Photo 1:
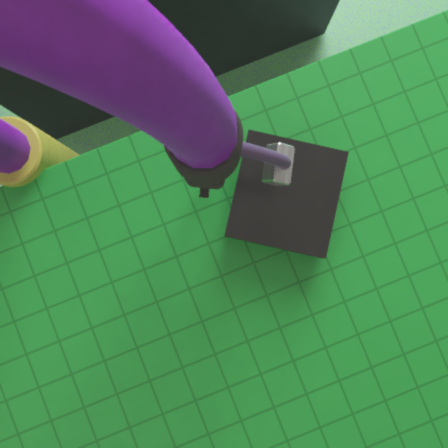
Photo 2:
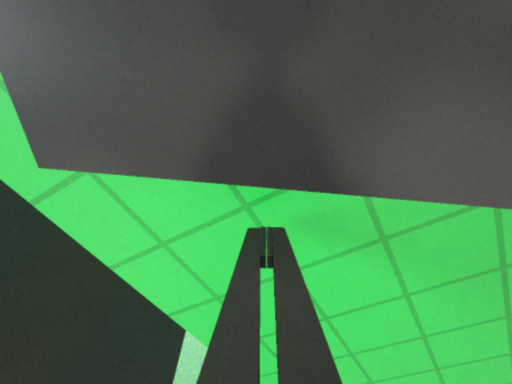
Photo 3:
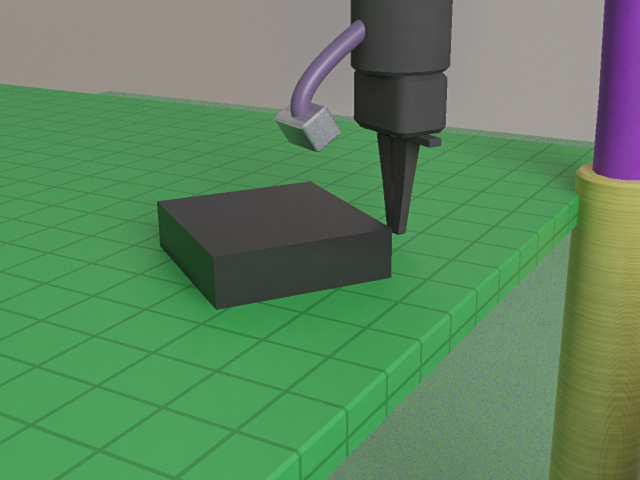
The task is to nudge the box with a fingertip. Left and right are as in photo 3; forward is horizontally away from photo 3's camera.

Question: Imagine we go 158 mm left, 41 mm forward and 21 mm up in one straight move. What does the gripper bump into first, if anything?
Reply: The box
